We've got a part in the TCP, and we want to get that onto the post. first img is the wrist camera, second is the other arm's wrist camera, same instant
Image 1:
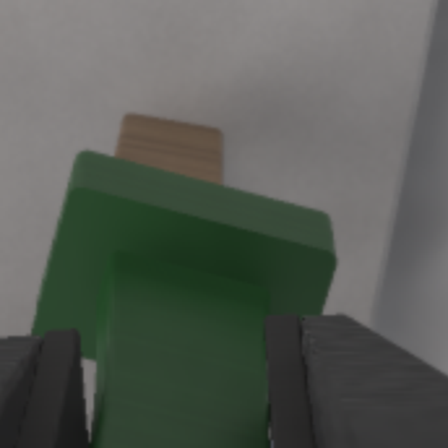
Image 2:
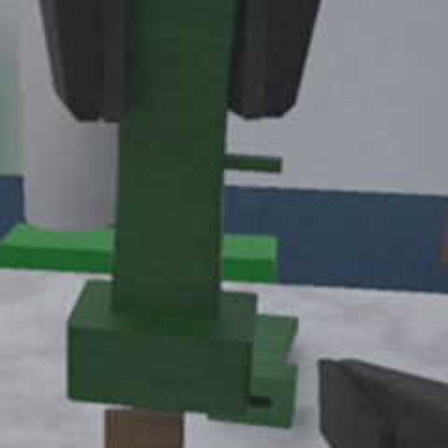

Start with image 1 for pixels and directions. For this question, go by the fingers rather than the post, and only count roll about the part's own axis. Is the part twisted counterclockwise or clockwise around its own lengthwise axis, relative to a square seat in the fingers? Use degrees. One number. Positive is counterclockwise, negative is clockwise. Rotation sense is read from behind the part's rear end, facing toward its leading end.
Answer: -19

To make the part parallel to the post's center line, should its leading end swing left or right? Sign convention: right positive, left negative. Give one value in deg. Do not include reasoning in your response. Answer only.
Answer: 0

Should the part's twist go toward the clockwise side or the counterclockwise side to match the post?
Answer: counterclockwise

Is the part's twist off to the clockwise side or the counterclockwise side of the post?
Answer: clockwise

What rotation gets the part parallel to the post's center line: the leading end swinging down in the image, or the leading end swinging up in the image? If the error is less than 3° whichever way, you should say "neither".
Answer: down

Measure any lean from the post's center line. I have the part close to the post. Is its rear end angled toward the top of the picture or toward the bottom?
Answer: Bottom

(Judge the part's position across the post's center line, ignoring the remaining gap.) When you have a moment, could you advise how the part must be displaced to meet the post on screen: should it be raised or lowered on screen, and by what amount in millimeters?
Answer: Raised, 1.8 mm

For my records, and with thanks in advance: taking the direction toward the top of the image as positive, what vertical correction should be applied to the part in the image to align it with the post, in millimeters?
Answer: +1.8 mm

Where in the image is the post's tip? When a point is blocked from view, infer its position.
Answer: (162, 223)

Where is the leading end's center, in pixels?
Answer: (184, 256)

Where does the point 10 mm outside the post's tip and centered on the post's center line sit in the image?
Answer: (160, 250)

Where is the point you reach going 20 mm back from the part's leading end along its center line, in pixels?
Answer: (182, 344)

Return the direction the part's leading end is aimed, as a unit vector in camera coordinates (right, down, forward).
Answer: [-0.04, -0.31, 0.95]

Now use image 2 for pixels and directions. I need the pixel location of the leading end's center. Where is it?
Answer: (162, 382)

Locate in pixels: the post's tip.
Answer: (144, 412)

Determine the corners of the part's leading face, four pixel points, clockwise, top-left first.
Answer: (86, 349), (252, 364), (247, 419), (64, 402)

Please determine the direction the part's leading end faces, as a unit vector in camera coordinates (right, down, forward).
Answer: [-0.03, 0.89, 0.45]

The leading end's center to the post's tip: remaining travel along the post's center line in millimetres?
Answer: 4.8 mm

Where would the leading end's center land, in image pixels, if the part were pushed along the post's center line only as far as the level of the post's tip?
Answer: (161, 417)

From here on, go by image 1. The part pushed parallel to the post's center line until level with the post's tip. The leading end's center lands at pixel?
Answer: (185, 243)

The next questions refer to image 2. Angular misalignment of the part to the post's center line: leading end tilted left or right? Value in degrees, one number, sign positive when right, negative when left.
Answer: -1

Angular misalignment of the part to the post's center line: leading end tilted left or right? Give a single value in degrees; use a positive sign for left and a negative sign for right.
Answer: 1
